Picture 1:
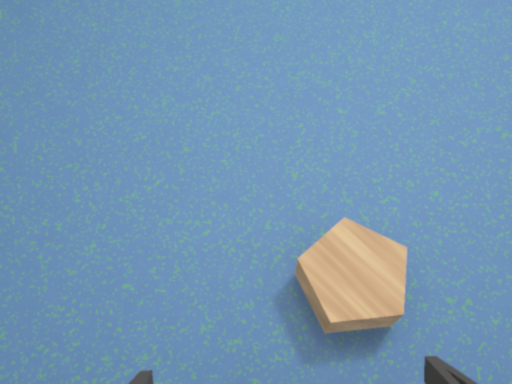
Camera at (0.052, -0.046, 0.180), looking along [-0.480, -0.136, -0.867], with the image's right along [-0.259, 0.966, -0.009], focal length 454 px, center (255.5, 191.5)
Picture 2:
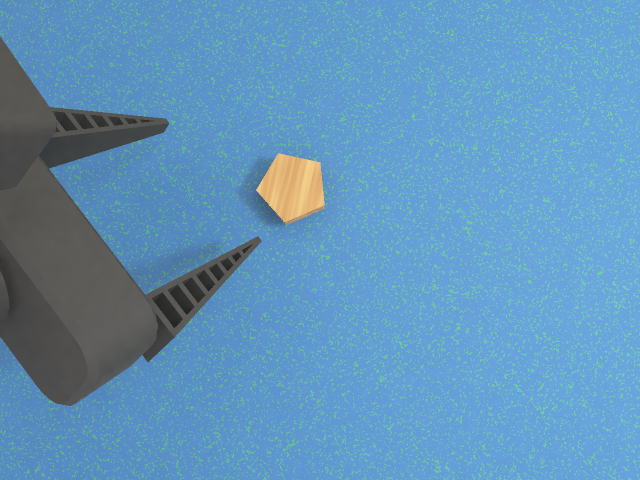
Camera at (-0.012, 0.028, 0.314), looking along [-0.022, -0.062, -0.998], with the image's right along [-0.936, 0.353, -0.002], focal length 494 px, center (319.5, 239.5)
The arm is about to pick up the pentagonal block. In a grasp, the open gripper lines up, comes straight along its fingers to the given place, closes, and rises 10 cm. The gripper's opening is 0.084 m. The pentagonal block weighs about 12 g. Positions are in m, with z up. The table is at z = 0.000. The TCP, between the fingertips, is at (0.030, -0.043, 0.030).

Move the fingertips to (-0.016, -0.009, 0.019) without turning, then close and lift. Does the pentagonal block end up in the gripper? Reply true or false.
false
